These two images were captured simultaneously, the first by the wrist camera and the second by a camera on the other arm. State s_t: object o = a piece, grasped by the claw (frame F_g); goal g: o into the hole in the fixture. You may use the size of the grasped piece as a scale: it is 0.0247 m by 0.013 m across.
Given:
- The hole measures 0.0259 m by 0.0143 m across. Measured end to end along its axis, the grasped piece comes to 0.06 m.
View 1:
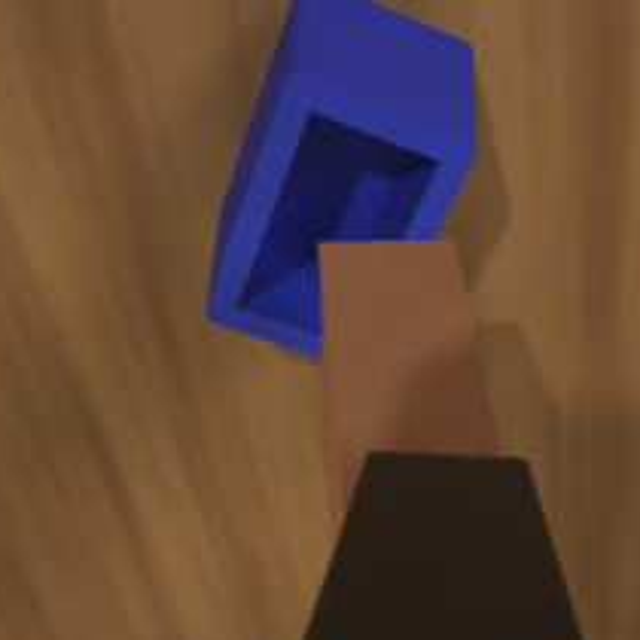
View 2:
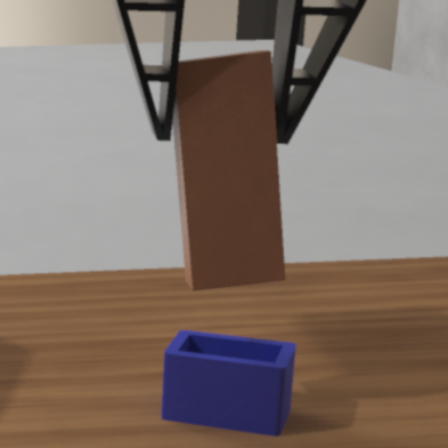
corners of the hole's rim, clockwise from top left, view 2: (189, 334), (283, 345), (274, 362), (177, 350)
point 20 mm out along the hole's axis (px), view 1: (324, 359)
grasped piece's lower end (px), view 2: (234, 281)
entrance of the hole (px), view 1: (333, 238)
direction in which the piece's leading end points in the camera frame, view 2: [0.13, 0.96, 0.24]
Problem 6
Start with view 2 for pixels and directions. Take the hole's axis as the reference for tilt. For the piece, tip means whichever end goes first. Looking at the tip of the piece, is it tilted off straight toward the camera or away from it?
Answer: Toward
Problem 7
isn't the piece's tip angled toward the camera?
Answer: yes
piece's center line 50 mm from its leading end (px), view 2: (220, 95)
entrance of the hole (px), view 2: (230, 348)
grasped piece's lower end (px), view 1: (384, 351)
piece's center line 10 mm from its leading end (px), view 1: (392, 408)
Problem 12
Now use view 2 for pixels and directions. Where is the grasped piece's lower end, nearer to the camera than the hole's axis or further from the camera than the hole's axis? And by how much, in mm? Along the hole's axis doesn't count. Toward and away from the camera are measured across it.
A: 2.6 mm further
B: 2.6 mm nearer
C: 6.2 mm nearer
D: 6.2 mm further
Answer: D
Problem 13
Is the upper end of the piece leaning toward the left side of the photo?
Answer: Yes
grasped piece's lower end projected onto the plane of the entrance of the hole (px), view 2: (230, 340)
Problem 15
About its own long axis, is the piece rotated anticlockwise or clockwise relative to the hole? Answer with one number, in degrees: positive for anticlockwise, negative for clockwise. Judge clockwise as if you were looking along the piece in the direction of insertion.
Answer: 20.9
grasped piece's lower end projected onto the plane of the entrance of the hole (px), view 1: (388, 248)
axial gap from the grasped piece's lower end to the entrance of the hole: 17.2 mm
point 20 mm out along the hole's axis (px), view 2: (235, 277)
